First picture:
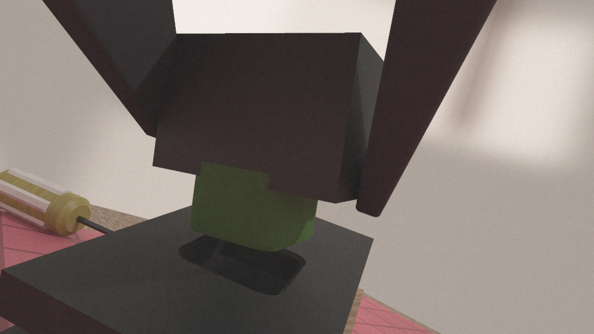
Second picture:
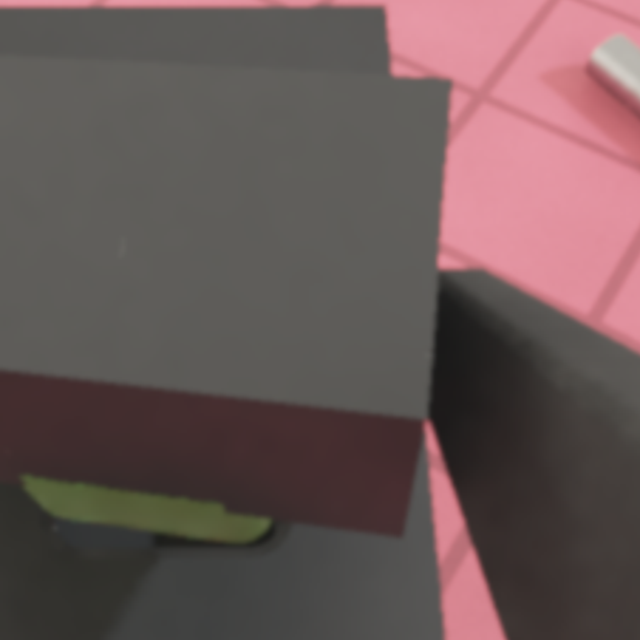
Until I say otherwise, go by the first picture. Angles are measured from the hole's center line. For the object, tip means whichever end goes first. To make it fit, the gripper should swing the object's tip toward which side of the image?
Left
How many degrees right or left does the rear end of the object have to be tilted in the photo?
8° right.
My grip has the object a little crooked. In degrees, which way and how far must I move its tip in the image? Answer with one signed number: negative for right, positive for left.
8°
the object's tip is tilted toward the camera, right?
yes
